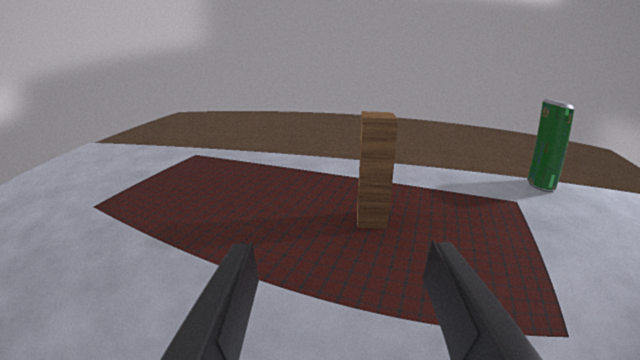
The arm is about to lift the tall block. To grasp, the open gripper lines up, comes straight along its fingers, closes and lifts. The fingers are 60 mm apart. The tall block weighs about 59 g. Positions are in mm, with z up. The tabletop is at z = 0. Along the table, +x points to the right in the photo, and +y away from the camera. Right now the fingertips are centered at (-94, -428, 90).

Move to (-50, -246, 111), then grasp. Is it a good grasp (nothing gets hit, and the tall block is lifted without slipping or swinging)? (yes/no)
yes

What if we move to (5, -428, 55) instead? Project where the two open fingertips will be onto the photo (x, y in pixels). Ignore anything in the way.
(485, 309) and (568, 289)

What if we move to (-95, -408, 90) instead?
(261, 231) and (409, 230)
